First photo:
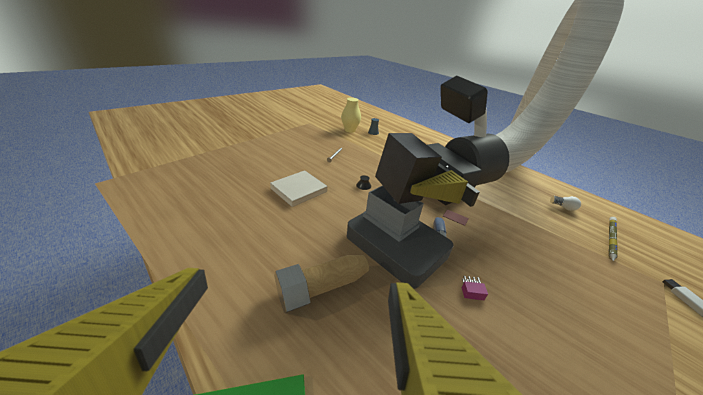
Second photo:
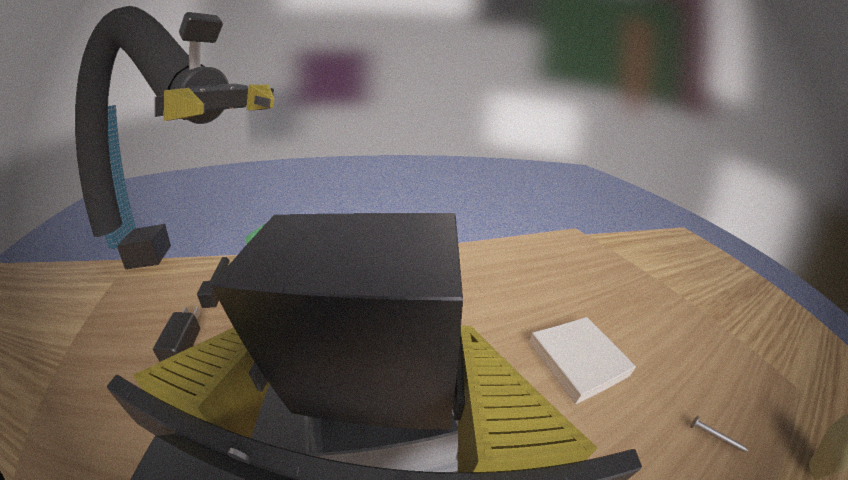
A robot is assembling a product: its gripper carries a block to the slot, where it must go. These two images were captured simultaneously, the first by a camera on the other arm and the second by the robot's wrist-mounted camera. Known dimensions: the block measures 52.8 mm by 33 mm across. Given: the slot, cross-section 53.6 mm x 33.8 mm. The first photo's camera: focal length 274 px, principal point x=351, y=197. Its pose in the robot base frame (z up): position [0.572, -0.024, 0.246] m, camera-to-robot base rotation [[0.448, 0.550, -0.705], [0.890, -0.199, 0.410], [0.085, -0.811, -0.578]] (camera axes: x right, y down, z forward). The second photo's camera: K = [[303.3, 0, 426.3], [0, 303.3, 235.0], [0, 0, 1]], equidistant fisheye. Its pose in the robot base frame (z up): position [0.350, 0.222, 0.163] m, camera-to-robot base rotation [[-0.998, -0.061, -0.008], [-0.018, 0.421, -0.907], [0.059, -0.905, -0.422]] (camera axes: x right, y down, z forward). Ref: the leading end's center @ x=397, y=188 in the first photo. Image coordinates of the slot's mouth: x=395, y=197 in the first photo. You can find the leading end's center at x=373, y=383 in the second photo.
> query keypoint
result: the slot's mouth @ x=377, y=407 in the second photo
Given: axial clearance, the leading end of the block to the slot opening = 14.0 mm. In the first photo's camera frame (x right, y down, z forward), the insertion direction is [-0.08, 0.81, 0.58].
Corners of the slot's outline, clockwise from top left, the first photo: x=370, y=192, x=387, y=183, x=422, y=203, x=405, y=214
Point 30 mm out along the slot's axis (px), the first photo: x=400, y=176
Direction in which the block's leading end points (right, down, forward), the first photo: [-0.21, 0.78, 0.58]
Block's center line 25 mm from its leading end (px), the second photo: x=361, y=339
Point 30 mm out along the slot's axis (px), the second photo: x=372, y=356
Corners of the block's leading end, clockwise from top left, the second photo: x=316, y=342, x=449, y=349, x=450, y=429, x=291, y=413
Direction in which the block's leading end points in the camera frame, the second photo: [0.02, 0.86, 0.51]
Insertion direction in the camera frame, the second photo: [-0.06, 0.90, 0.42]
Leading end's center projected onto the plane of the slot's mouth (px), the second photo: x=376, y=404
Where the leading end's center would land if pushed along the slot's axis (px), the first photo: x=395, y=198
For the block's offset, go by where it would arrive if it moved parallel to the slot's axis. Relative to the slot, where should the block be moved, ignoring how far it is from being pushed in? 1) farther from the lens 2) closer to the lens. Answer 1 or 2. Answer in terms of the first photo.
1
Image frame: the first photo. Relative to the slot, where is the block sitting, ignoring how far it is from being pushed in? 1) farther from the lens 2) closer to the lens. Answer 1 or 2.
2
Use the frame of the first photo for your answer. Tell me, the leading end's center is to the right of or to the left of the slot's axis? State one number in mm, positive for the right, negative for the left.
-0.4
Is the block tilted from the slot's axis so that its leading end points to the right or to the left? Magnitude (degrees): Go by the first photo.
7 deg left
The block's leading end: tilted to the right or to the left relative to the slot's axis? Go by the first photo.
Left
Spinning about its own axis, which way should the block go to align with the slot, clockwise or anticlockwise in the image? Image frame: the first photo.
It should go anticlockwise.
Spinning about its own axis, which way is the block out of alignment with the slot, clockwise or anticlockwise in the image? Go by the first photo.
It's out clockwise.
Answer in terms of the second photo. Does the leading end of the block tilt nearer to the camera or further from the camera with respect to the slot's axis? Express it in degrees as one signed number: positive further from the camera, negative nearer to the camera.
5
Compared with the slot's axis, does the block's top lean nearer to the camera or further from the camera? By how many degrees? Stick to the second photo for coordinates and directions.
5 deg nearer
